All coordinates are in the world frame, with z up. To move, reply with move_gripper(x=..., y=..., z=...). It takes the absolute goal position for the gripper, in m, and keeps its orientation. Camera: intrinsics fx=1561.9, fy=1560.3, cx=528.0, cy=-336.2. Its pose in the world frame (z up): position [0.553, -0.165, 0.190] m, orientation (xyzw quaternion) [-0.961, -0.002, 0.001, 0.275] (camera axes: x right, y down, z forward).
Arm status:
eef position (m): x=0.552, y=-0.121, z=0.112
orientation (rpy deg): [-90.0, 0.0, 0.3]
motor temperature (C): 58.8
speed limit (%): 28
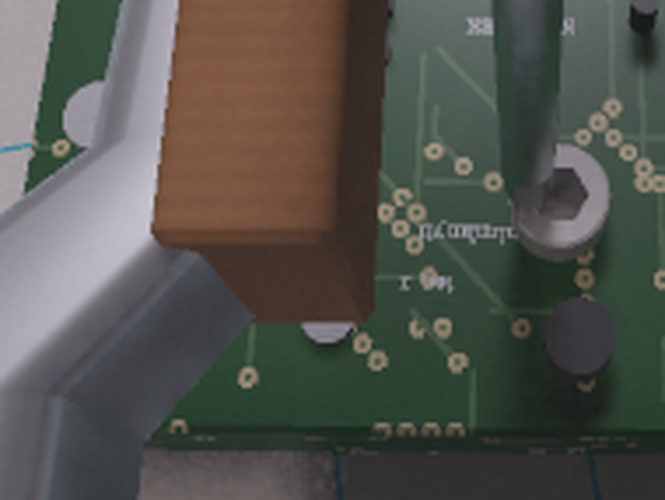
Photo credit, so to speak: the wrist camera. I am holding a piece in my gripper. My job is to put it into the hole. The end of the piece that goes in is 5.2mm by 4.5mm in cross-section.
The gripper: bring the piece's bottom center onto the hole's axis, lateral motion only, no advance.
move_gripper(x=0.555, y=-0.121, z=0.112)
